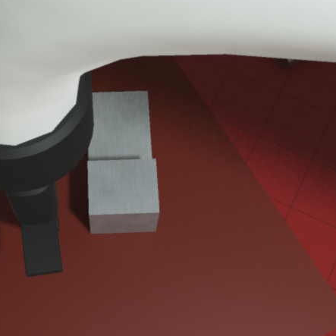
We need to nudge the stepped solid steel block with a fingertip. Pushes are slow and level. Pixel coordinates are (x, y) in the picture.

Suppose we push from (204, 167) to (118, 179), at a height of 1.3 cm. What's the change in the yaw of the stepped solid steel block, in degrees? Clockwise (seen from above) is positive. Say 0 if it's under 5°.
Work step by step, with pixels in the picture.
In the picture, it goes mostly left.
The center of mass is at (121, 177).
The push's line passes through the center of mass.
Pushing left, through the center of mass, slides it with almost no turn.
Answer: 0
